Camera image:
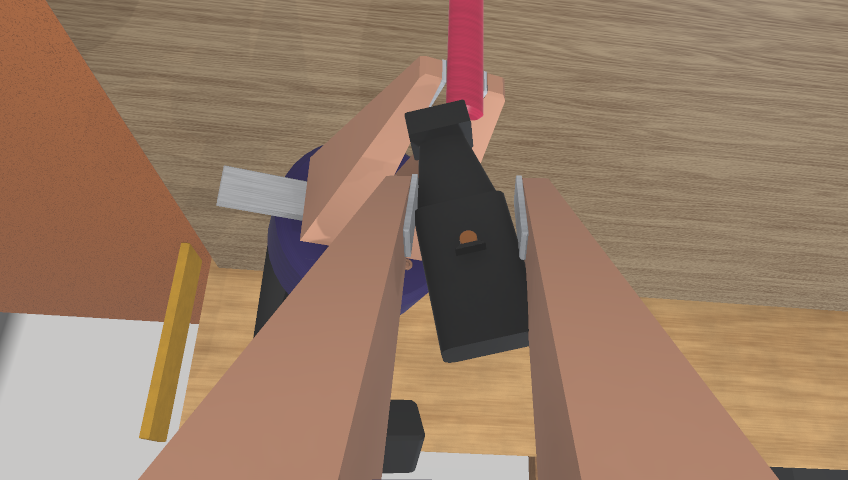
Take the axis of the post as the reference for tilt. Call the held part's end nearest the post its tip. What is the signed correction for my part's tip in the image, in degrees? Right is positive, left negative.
12.7°
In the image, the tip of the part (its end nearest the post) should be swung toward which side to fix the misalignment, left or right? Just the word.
right
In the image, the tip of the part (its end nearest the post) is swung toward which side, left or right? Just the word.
left
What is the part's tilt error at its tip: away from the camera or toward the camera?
The tip is off by 8.3° away from the camera.
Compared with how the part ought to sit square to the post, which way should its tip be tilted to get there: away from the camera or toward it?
Toward it
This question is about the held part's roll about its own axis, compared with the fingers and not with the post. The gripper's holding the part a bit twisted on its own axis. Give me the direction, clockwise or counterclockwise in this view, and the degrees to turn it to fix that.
Clockwise, 4.8°
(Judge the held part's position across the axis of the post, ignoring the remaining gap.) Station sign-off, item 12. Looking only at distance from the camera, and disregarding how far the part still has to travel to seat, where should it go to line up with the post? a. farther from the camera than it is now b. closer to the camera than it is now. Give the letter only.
a
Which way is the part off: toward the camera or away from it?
Toward the camera, 2.6 mm.
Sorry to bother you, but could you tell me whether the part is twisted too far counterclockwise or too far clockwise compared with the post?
Counterclockwise
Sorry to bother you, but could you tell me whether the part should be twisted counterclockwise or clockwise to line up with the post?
Clockwise
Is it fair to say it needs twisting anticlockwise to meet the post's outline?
No
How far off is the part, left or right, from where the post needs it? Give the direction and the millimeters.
8.0 mm left
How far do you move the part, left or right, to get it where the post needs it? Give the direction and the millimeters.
8.0 mm right
